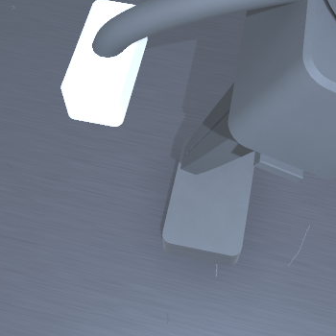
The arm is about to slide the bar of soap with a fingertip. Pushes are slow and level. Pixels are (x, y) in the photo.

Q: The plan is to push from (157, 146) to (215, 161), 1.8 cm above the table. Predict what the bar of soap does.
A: It slides, and turns clockwise by about 30° (seen from above).
